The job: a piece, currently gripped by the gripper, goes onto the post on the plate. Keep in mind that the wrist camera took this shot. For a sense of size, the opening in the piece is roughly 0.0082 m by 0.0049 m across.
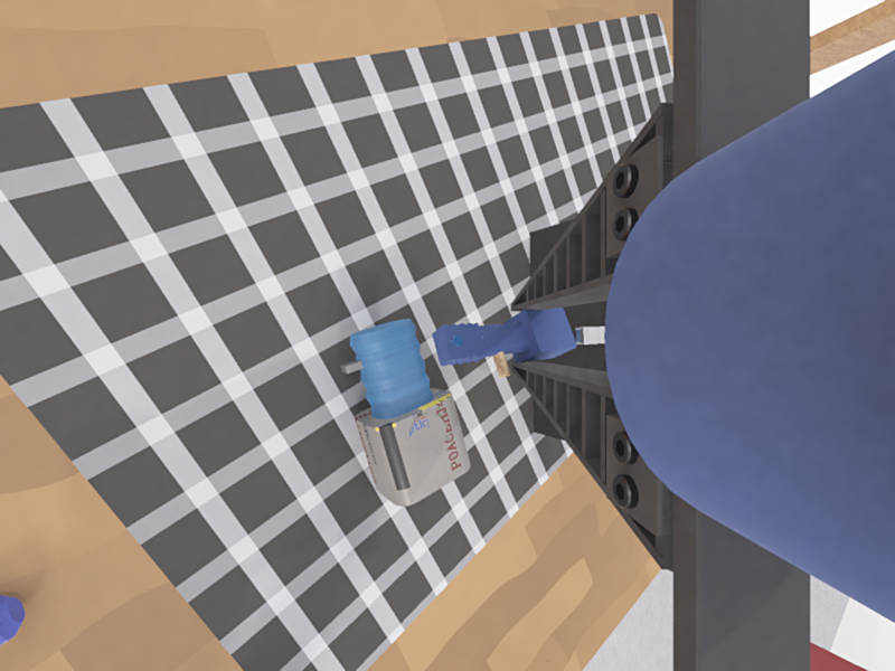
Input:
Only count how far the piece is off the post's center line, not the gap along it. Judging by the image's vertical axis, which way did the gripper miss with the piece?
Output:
Up

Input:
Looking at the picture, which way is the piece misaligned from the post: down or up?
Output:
Up

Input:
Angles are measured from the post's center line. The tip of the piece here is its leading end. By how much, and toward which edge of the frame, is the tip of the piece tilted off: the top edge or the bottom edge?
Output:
3° toward the top edge

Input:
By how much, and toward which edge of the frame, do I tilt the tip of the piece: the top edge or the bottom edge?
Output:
3° toward the bottom edge

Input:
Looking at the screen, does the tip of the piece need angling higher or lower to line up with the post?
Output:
Lower

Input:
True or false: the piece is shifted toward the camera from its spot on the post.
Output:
False

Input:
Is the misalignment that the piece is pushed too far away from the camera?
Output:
Yes

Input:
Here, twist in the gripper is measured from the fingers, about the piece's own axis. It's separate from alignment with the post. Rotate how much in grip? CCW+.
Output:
-21°

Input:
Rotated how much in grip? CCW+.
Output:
+21°

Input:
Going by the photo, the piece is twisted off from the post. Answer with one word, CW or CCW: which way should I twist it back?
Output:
CW
